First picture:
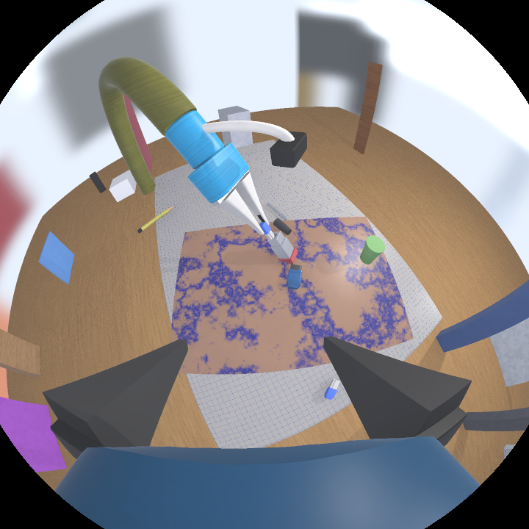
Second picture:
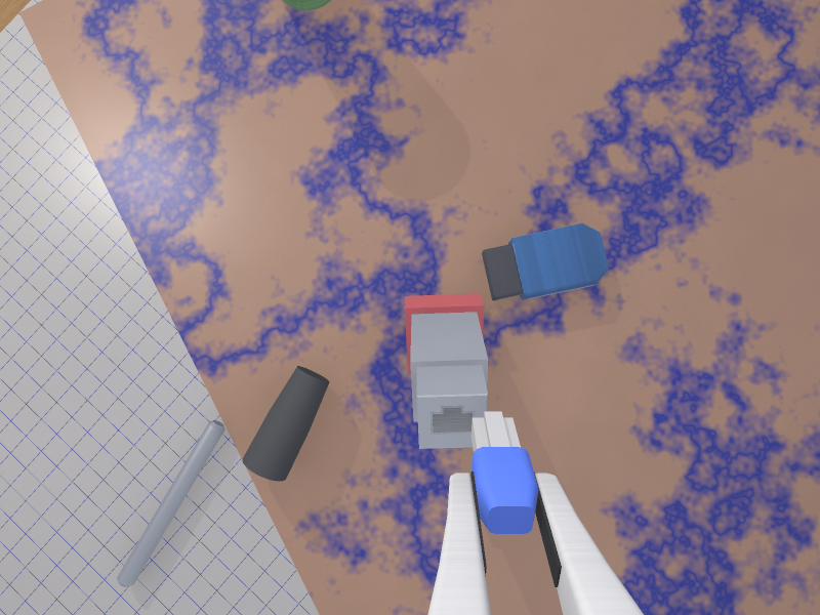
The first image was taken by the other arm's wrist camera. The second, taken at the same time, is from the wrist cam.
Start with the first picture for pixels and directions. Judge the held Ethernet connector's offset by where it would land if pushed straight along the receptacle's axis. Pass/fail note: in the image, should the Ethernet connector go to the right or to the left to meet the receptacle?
To the right
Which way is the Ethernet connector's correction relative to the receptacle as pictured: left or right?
Right
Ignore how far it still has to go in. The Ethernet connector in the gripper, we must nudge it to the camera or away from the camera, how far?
Away from the camera, 10 mm.
